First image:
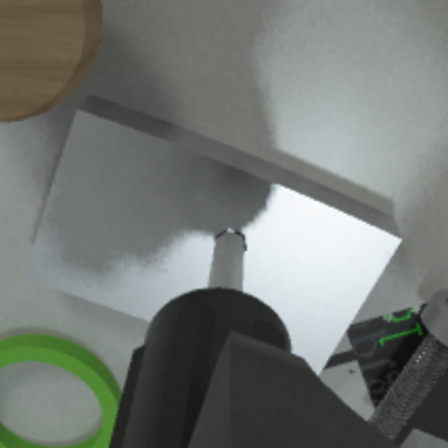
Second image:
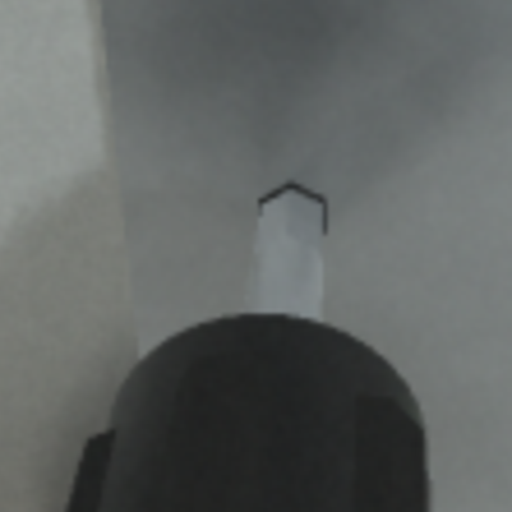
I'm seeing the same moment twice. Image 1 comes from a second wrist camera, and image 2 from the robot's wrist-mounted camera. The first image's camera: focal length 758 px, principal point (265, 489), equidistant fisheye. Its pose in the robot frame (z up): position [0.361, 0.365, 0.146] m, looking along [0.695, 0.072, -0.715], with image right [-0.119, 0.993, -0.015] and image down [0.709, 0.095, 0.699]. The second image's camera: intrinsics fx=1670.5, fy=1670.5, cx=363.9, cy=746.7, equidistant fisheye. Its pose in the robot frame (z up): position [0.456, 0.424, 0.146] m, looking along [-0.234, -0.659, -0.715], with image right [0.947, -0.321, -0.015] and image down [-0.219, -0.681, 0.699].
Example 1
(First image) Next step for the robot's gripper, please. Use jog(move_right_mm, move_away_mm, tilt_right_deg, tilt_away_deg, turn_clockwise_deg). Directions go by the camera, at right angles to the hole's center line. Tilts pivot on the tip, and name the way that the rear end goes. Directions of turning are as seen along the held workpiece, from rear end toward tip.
jog(0.1, 0.0, 0, 0, 0)
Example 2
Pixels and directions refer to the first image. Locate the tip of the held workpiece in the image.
(230, 244)
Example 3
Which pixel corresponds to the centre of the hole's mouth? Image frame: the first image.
(230, 243)
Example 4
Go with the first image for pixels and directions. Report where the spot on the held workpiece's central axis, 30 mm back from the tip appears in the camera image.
(220, 324)
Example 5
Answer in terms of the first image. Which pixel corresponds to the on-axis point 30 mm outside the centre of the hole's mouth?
(221, 323)
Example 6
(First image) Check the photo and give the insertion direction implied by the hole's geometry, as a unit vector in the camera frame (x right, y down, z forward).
[0.01, -0.70, 0.72]
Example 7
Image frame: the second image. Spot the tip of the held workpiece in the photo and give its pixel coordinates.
(292, 218)
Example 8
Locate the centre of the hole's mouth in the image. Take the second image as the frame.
(292, 216)
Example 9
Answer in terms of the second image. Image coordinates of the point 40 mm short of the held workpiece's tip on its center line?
(264, 472)
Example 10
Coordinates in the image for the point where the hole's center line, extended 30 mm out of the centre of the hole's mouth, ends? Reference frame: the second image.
(272, 394)
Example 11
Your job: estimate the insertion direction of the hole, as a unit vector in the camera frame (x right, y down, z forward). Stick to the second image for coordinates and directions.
[0.01, -0.70, 0.72]
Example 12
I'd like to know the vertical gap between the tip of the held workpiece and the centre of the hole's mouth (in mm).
0.2 mm
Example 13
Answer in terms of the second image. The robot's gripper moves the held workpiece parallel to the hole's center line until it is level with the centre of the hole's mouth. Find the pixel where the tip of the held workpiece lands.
(292, 217)
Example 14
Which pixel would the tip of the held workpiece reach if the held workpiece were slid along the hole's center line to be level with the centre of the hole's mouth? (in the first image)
(230, 243)
